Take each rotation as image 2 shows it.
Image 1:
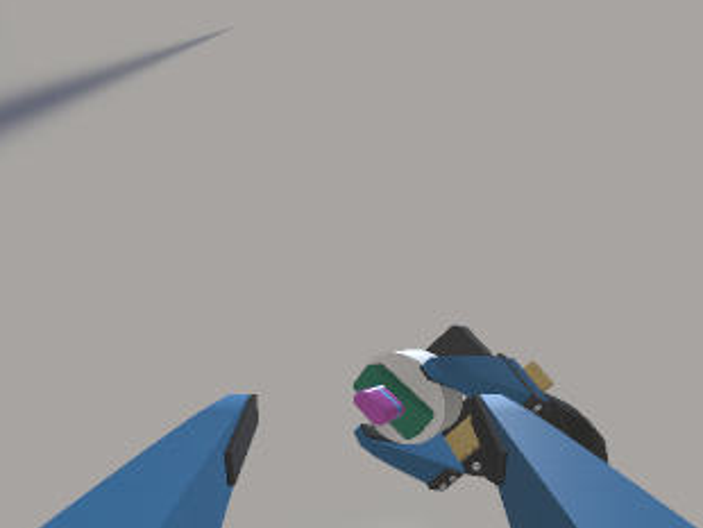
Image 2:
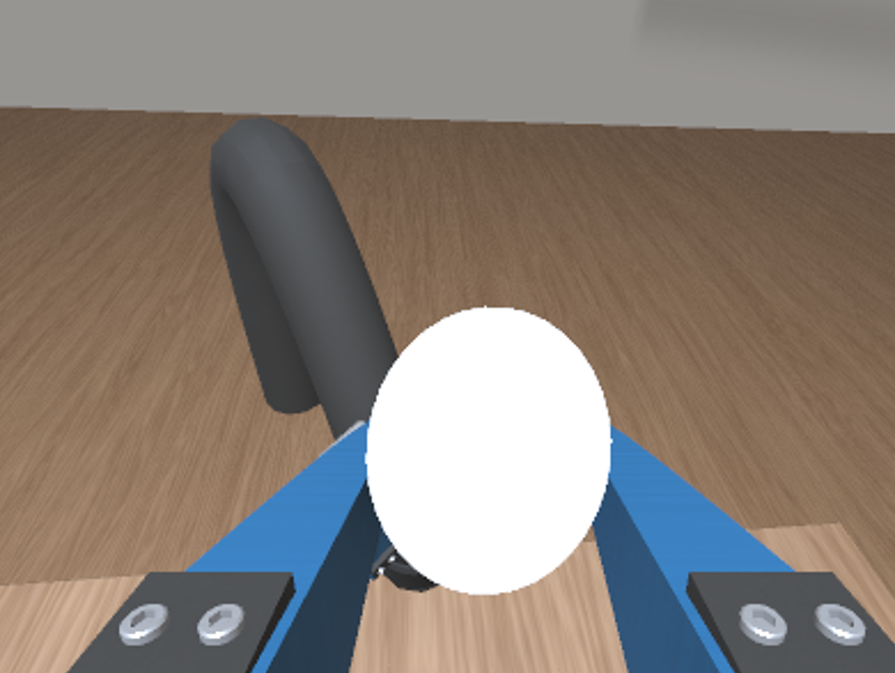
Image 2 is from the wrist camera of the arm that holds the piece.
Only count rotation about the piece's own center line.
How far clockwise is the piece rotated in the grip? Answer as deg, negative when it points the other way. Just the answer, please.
7
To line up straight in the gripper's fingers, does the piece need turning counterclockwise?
Yes
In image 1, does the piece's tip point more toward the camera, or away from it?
Toward
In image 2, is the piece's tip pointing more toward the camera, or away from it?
Away
